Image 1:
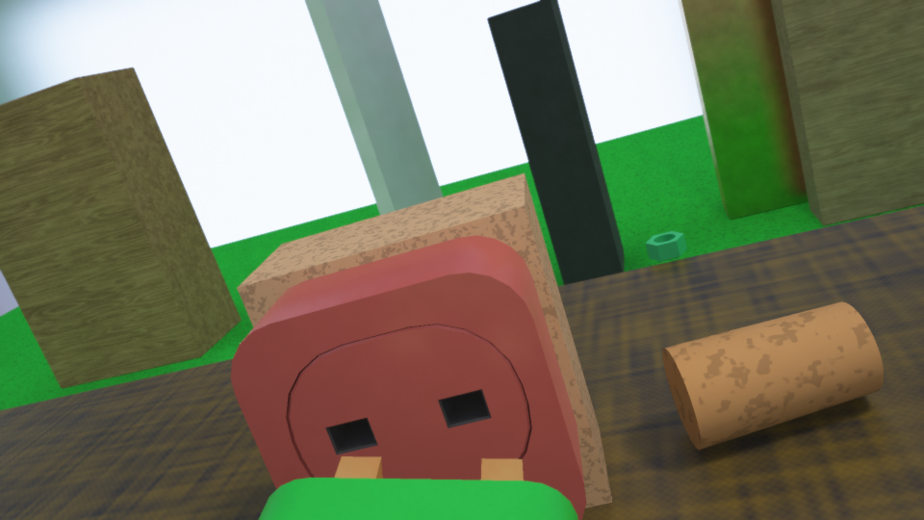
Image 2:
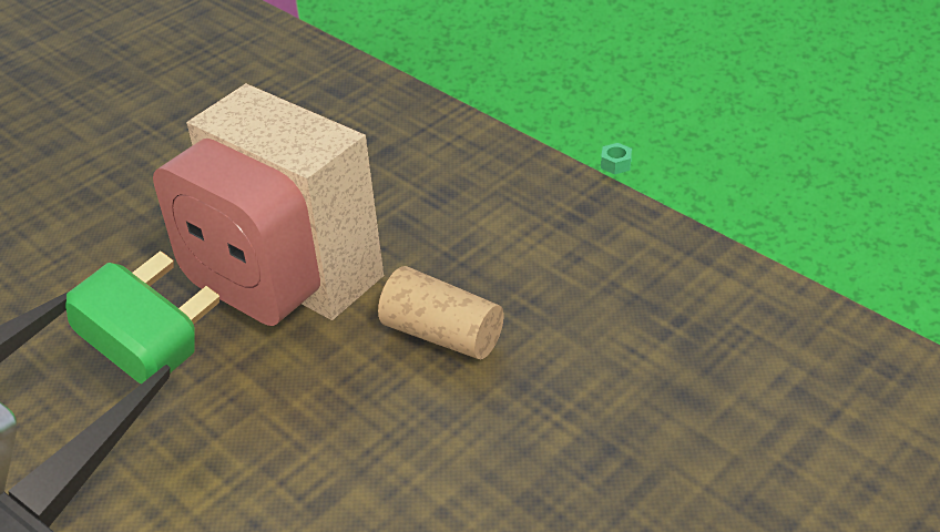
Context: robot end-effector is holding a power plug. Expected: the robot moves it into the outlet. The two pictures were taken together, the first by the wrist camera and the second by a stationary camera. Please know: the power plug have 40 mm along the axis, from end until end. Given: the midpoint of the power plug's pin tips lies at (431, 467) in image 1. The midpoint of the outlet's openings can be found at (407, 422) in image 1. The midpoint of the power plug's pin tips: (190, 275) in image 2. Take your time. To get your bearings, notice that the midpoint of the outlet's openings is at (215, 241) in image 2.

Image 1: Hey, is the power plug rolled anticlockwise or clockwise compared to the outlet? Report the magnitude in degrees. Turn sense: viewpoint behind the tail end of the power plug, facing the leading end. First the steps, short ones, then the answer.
Across its leading end, its midline runs from (342, 465) to (521, 468)
Matched to the outlet, that would run from (348, 488) to (518, 445)
So it's rolled about 17° clockwise
Answer: Clockwise, 17°
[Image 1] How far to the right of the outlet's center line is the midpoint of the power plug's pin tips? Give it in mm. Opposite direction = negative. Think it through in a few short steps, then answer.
Leading end at (431, 467), outlet at (407, 422)
Gap along the axis ≈ 18.8 mm
Pushed straight in, it lands at (443, 408)
Its miss has a component of 31.8 px to the right
Scale that way ≈ 5.5 px/mm
Offset = 31.8 / 5.5 = 5.8 mm
Answer: +5.8
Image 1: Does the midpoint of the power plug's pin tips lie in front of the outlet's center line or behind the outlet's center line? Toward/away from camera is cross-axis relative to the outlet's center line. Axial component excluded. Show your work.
Image 1: leading end at (431, 467), outlet at (407, 422)
Image 2: leading end at (190, 275), outlet at (215, 241)
Let g be the gap along the axis, d the offset away from image 1's camera, and s the offset to the right in image 1
s ≈ 5.8 mm
In image 1 it looks 5.5 mm out along the axis: 0.52 g + 0.85 d - 0.03 s = 5.5
In image 2 it looks 14.2 mm out along the axis: 0.9 g + 0.43 d - 0.12 s = 14.2
Solving: g = 18.9 mm, d = -4.9 mm
Answer: In front
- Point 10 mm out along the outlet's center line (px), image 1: (399, 452)
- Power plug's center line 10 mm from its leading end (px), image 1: (426, 505)
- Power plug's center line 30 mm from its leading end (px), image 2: (127, 326)
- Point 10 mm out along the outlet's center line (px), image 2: (195, 256)
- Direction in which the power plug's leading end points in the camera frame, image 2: [0.58, -0.57, 0.58]
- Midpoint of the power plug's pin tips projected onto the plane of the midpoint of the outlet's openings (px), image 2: (229, 247)
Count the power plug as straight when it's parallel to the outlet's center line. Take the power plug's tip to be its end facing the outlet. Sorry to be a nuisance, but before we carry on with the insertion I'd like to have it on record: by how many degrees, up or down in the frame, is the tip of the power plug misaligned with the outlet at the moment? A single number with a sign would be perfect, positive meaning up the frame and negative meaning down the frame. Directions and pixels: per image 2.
+2°
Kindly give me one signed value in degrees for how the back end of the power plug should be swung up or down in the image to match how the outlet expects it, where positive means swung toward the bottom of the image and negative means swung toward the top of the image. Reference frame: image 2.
-2°
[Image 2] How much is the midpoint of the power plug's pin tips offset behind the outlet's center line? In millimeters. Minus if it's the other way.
-6.0
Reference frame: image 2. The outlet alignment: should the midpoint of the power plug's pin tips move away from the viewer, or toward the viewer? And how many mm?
Away, 6.0 mm
